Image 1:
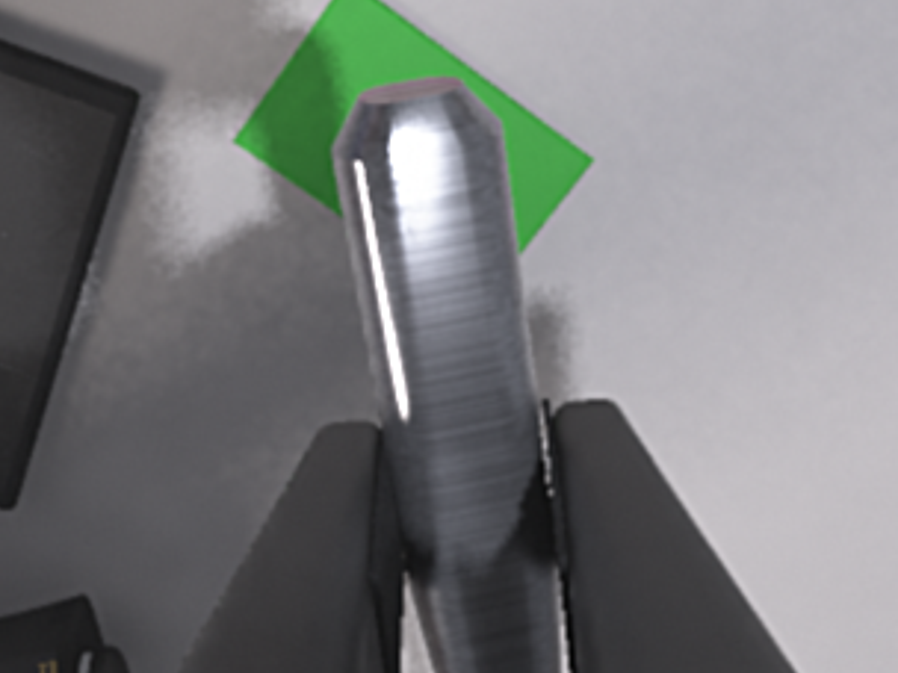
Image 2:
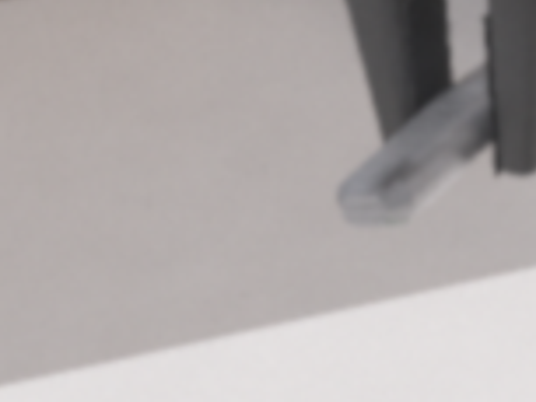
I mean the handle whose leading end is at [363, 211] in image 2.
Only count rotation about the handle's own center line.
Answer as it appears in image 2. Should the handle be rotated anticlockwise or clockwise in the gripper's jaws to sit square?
clockwise
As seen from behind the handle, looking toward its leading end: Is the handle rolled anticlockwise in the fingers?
no
